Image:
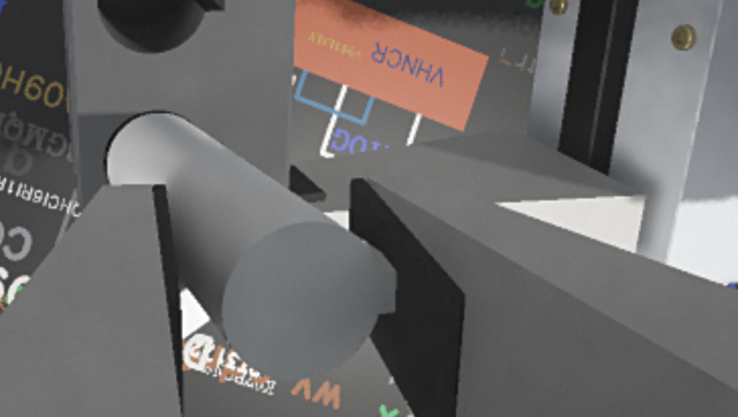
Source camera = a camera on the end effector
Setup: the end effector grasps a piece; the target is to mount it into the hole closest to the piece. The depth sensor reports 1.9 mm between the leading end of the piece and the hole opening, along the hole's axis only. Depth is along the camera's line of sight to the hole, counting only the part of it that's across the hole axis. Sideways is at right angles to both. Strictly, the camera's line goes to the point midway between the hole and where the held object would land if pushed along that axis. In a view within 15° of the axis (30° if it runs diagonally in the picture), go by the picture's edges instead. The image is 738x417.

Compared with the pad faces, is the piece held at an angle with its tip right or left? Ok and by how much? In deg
Left, 11.9°

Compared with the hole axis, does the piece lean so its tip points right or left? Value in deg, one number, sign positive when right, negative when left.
-8.1

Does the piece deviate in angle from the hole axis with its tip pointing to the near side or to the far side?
Far side
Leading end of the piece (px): (157, 163)
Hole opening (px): (155, 160)
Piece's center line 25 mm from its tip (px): (195, 199)
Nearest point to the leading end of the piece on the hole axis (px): (156, 163)
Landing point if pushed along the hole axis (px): (156, 160)
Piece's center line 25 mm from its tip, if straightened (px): (178, 217)
